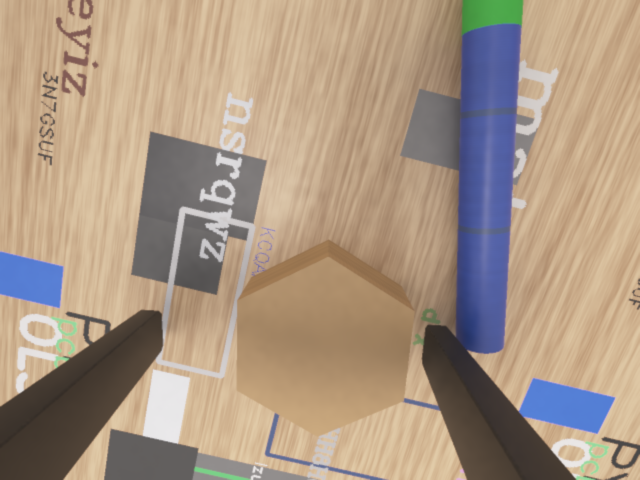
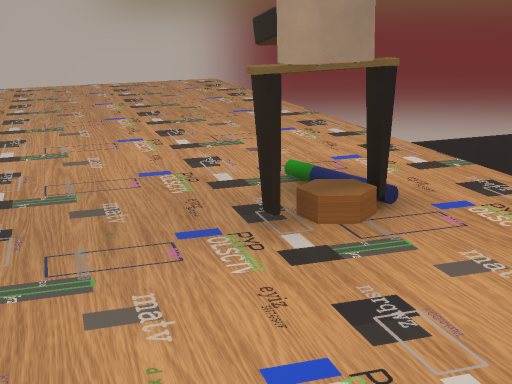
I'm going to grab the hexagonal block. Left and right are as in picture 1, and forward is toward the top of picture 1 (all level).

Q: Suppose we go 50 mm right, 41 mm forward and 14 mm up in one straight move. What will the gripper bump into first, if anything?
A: The marker
